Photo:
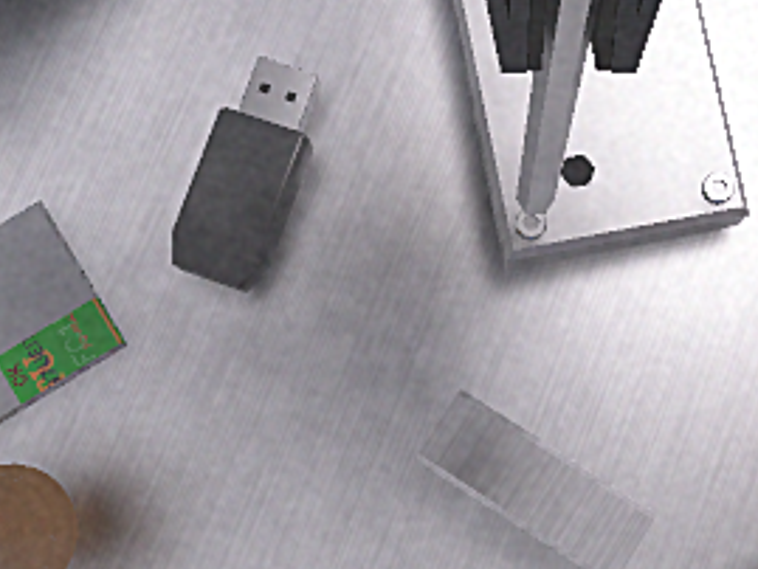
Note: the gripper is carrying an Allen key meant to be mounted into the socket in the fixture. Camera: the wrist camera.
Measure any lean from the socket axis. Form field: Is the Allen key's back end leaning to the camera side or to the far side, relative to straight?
The back end leans 10° to the far side.
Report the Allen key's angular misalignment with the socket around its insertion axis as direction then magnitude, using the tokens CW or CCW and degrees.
CW 11
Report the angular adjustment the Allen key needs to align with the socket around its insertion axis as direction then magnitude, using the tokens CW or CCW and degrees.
CCW 11
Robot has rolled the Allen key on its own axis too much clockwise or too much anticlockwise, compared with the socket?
clockwise
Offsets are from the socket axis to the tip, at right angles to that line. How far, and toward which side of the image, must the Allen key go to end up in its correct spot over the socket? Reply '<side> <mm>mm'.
right 5.4mm
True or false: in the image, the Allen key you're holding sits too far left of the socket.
True
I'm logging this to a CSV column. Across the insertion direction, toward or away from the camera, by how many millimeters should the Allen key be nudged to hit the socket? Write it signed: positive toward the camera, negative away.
-14.3
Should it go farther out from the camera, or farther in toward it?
Farther out from the camera, 14.3 mm.
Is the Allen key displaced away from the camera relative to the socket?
No
